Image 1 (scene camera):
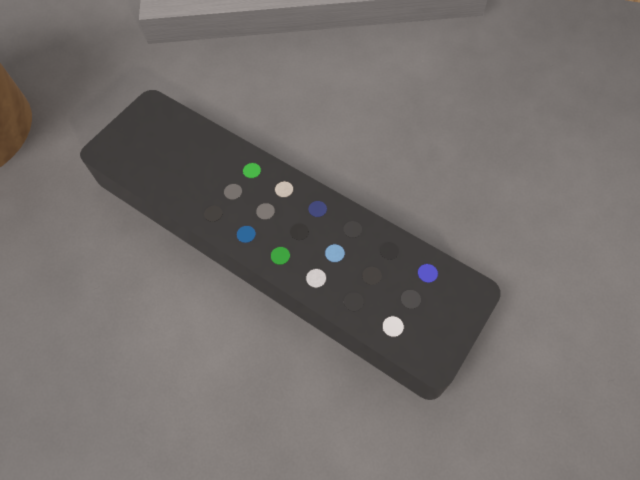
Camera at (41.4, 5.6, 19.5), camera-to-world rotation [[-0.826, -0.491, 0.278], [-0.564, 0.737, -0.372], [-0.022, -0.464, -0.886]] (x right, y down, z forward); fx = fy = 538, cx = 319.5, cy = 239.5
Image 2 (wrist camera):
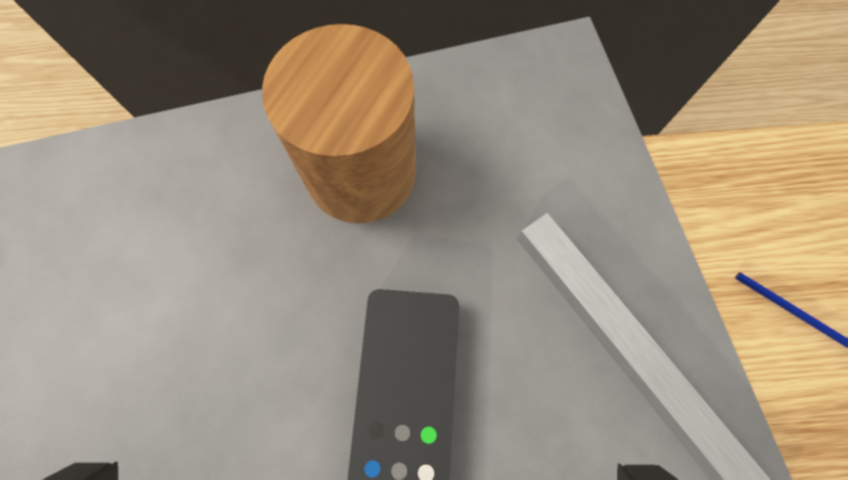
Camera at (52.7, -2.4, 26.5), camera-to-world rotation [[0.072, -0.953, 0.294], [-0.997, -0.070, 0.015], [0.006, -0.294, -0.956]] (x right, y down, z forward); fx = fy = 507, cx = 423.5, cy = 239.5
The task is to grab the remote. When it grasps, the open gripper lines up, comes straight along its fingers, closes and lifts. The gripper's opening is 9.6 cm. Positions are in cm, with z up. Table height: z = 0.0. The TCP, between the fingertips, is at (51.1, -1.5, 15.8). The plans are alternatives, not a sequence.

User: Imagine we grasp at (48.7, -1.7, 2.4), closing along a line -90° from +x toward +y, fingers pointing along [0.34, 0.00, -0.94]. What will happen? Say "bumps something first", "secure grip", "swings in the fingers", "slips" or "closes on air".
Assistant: closes on air

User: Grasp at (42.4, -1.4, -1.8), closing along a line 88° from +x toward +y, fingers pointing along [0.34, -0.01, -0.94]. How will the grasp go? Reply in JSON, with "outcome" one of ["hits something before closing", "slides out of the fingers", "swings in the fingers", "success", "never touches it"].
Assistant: {"outcome": "hits something before closing"}
